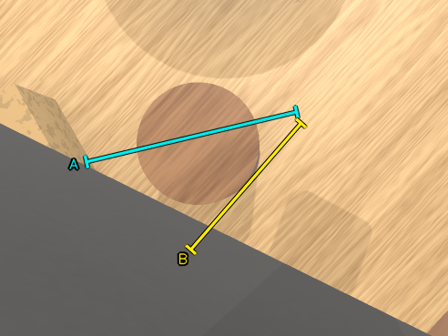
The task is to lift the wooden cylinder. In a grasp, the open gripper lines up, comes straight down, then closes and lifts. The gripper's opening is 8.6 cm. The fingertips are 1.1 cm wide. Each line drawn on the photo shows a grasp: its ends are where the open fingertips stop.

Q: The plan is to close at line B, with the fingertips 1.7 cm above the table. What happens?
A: It slips out as the fingers close.
